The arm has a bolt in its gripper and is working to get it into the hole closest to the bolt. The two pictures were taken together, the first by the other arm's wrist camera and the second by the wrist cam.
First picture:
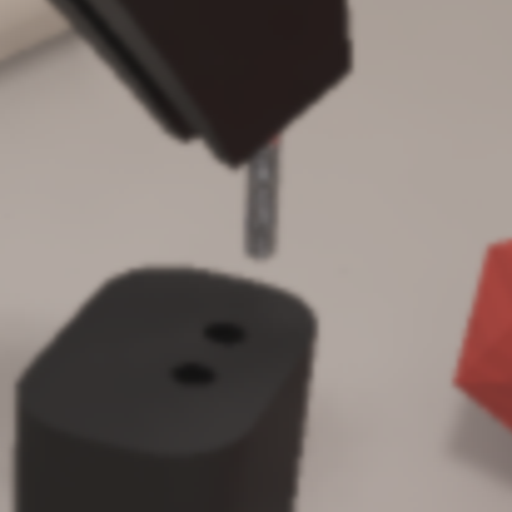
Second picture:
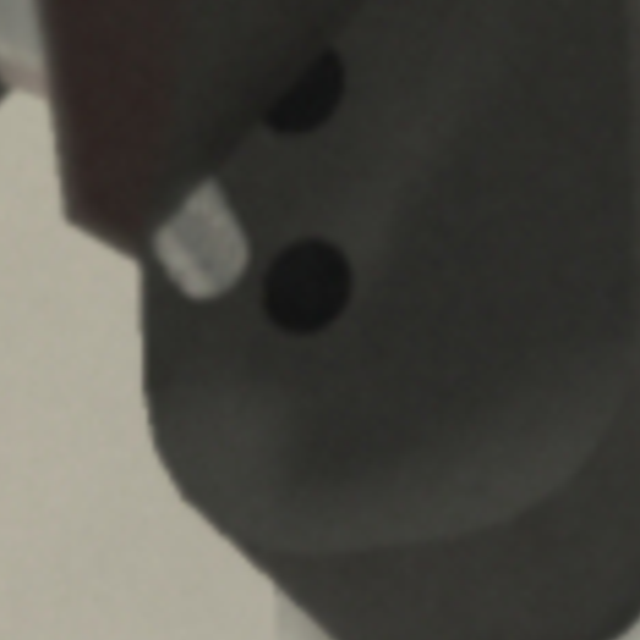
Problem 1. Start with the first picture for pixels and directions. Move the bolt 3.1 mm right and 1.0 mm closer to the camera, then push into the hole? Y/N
No. That move goes the wrong way. Tilt the bolt's upper end 3° right, pivoting on its tip. Move the bolt 3.1 mm left and 1.0 mm closer to the camera. Then slide it straight in.
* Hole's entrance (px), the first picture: (225, 333)
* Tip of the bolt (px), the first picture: (260, 253)
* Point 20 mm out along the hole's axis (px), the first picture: (240, 174)
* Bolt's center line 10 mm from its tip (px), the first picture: (263, 171)
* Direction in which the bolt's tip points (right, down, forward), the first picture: [0.02, 0.82, 0.57]
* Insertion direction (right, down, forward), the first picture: [-0.04, 0.81, 0.58]
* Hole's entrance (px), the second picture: (306, 286)
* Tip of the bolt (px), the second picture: (209, 258)
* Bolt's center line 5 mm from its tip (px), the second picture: (185, 216)
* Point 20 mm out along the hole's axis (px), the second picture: (202, 124)
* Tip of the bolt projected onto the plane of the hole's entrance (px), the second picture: (261, 328)
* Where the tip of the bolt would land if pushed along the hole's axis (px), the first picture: (251, 331)
